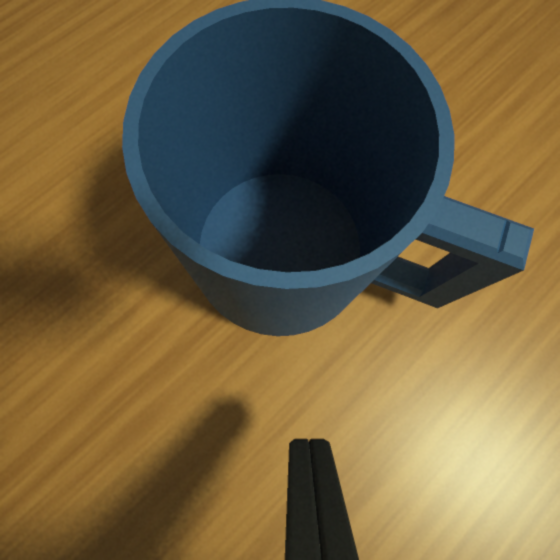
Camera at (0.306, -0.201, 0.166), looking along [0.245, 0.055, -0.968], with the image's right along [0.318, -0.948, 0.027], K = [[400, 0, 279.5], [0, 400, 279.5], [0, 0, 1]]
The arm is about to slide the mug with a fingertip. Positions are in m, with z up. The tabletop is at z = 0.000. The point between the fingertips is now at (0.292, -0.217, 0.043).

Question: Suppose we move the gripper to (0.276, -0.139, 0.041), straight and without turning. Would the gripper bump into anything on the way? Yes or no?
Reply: No

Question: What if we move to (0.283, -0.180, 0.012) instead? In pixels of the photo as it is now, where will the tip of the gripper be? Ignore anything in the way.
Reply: (195, 425)
